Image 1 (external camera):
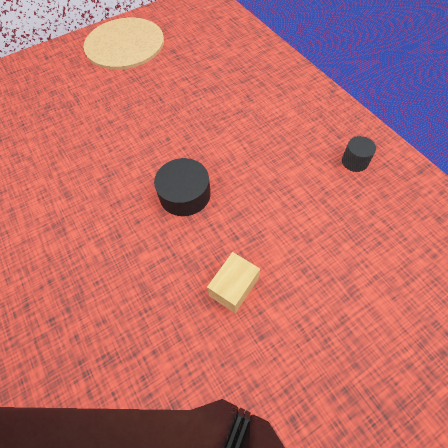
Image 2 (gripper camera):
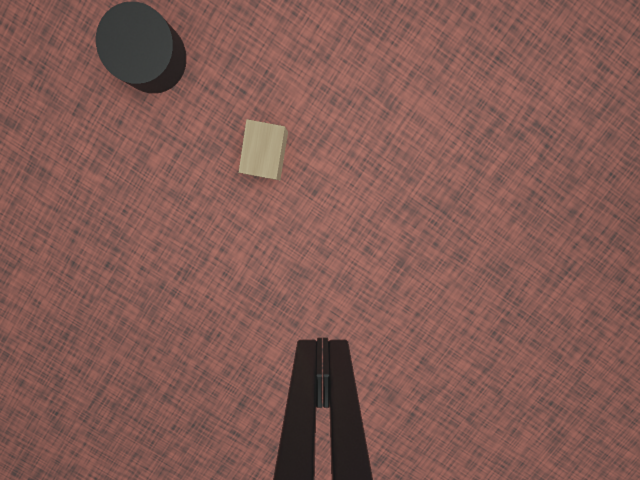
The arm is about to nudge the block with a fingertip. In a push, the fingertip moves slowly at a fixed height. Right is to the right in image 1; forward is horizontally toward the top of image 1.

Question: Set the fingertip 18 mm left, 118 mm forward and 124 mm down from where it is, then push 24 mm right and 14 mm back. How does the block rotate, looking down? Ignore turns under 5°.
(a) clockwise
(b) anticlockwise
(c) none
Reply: a
